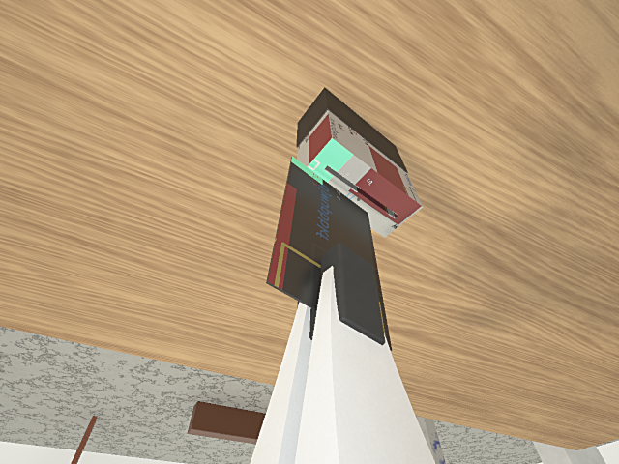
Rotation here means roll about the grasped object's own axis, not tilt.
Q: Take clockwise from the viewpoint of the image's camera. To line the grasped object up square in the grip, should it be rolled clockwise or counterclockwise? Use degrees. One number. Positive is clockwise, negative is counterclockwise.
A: 2
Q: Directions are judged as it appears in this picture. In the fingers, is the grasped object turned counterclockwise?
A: yes
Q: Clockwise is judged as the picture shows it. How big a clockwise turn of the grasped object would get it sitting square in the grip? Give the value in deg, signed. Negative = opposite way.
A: 2
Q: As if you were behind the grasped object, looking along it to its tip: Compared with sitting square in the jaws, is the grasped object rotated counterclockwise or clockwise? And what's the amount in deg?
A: 2 degrees counterclockwise
